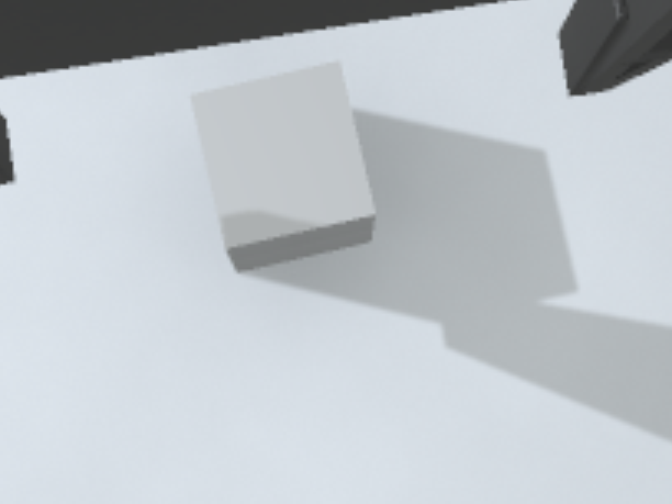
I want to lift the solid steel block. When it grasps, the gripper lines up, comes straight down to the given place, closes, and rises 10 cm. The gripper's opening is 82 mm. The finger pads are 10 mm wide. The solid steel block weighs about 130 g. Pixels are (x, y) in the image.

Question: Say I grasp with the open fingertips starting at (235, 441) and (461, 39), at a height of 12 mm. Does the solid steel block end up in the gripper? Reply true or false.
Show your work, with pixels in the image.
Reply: Way in: clear.
The fingers overlap it by 12 mm from their tips.
They only catch its edge, so the first finger pushes it aside.
Answer: false
